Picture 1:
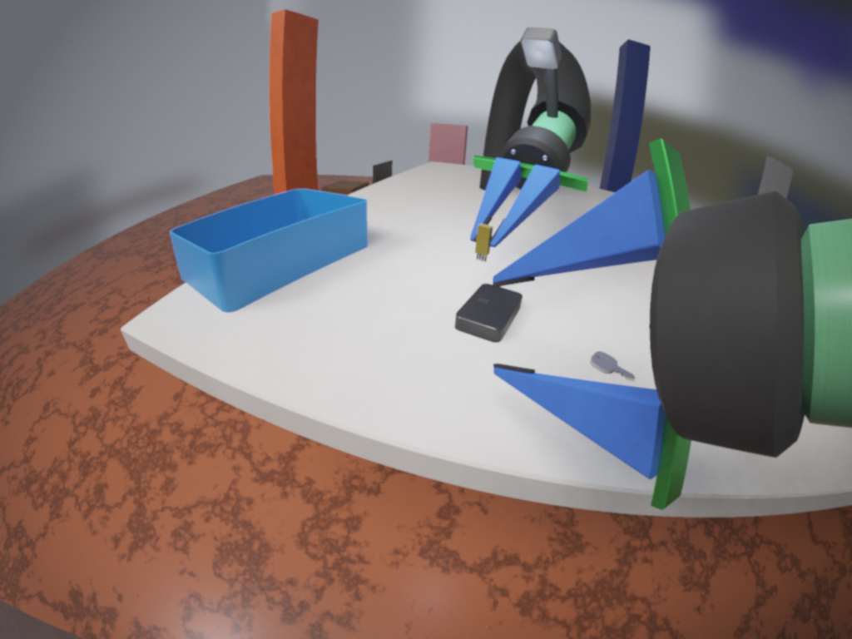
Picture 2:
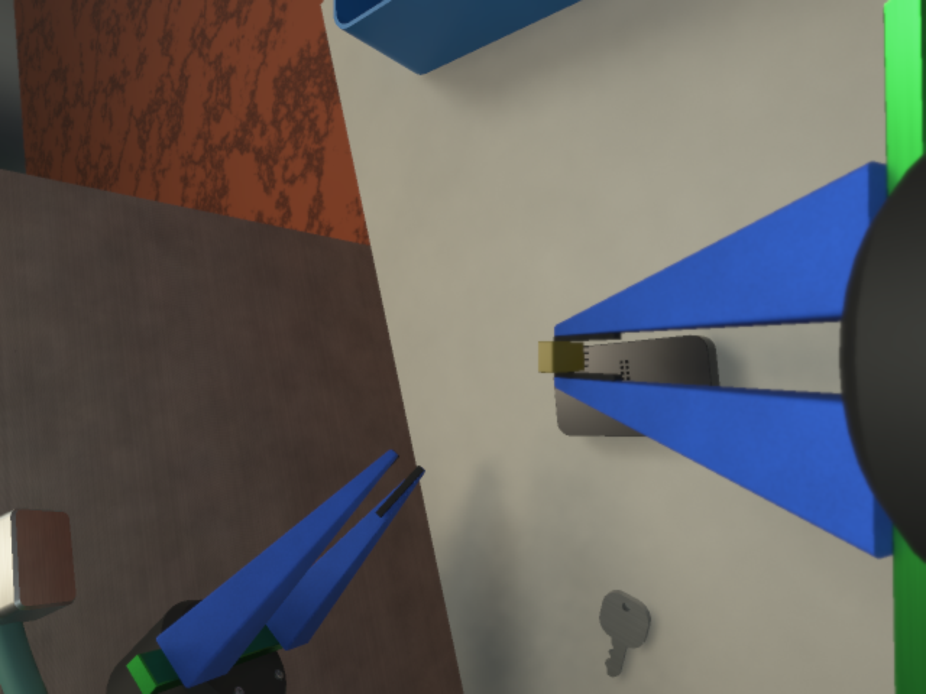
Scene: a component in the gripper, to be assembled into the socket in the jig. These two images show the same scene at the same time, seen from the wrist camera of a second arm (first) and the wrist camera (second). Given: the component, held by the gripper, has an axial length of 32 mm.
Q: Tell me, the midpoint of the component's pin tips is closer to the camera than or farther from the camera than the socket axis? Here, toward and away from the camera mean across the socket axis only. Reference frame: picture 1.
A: farther
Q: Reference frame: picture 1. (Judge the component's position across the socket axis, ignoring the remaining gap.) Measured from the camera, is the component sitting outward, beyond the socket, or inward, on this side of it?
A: Outward
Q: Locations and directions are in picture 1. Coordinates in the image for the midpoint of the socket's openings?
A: [483, 300]
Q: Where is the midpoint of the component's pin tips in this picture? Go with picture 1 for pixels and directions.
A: [481, 260]
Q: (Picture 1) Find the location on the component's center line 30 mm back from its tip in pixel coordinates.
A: [485, 227]
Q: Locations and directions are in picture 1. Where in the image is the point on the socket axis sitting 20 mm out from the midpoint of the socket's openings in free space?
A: [486, 281]
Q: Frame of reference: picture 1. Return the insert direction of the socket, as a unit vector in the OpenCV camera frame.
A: [-0.06, 0.83, 0.55]
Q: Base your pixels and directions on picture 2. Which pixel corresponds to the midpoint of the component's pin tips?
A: [585, 356]
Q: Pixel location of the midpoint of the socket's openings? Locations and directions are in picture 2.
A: [624, 370]
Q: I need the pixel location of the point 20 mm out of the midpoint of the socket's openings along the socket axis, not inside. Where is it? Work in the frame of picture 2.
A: [606, 371]
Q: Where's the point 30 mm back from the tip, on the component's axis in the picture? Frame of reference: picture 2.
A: [547, 356]
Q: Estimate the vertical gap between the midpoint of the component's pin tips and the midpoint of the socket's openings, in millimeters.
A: 37.8 mm
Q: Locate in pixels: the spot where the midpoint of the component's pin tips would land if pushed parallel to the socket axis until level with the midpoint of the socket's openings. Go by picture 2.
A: [621, 355]
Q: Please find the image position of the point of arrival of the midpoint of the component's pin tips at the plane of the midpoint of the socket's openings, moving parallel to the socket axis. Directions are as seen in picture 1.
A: [475, 298]
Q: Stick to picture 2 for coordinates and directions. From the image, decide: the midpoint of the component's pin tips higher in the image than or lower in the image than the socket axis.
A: higher
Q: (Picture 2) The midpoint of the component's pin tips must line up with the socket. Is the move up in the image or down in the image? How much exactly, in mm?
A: down, 6.8 mm
